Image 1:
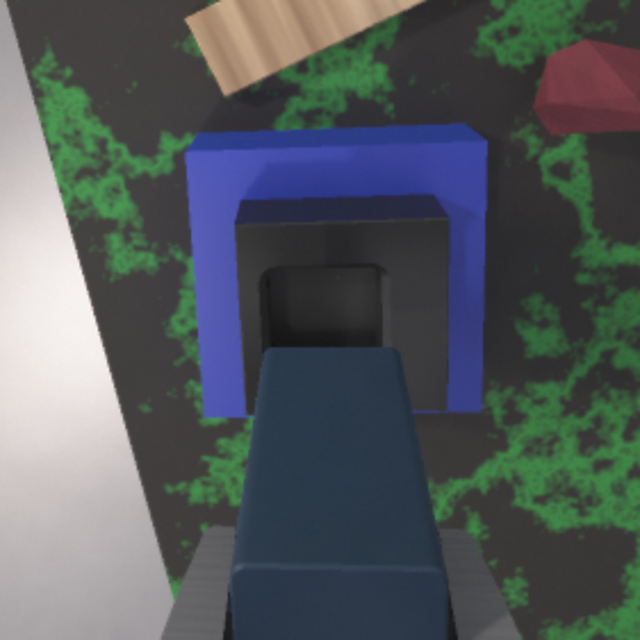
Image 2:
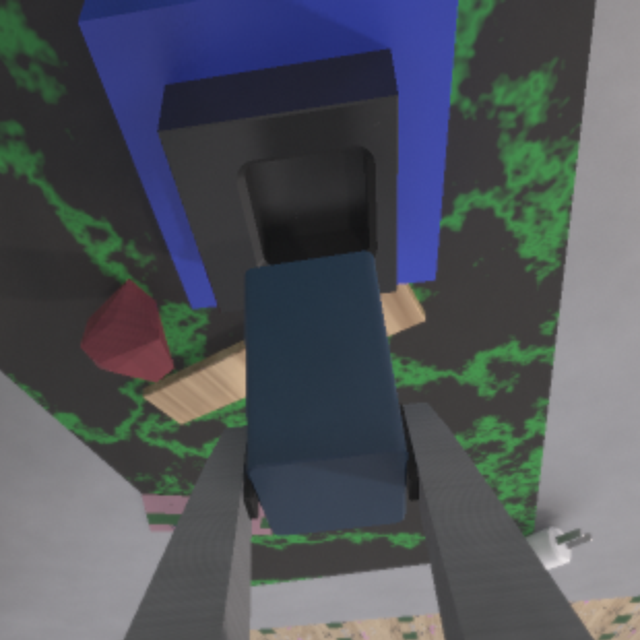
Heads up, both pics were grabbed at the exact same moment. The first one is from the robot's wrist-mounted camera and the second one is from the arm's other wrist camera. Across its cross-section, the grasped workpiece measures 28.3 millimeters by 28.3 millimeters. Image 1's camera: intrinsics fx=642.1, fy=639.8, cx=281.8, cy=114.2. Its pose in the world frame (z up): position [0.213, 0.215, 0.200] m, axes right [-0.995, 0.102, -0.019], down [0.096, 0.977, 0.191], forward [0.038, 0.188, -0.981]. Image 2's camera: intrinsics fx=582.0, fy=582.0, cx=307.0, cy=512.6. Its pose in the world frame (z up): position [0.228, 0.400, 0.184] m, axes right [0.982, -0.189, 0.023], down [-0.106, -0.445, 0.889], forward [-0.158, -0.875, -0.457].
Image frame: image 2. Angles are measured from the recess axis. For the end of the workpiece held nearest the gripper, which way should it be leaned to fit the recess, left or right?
left
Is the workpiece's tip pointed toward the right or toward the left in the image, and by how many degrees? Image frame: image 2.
Toward the left, 2°
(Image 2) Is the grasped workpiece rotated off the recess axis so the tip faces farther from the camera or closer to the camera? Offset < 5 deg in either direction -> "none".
none
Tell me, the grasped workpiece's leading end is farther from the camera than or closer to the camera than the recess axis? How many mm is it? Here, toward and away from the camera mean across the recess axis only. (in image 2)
0.3 mm closer
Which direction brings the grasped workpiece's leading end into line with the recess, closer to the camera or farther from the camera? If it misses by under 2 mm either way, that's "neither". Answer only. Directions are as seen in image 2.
neither
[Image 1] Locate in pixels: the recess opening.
(325, 325)
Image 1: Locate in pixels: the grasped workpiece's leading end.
(332, 406)
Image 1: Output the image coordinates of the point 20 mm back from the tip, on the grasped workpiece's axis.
(334, 478)
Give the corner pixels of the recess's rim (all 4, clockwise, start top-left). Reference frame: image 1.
(265, 273), (382, 270), (383, 375), (270, 378)
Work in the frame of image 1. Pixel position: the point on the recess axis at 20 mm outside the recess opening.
(329, 369)
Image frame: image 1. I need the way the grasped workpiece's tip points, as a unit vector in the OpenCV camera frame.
[0.06, -0.21, 0.98]
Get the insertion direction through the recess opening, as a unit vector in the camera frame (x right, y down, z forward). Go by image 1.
[0.02, -0.19, 0.98]
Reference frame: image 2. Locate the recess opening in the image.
(311, 217)
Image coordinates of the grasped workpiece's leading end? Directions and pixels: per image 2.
(314, 309)
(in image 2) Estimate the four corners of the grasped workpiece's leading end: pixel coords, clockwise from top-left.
(244, 269), (371, 250), (375, 343), (268, 358)
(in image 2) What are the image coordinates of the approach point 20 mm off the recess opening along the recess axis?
(313, 271)
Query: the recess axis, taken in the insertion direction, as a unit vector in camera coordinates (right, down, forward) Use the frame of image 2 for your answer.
[-0.02, -0.89, 0.46]
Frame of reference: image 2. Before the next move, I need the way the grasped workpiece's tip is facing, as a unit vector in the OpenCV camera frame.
[-0.06, -0.88, 0.47]
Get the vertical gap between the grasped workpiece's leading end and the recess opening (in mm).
32.9
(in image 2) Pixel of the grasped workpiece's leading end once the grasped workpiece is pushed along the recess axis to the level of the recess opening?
(311, 217)
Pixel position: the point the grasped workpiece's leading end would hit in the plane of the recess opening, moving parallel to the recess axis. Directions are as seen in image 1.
(325, 326)
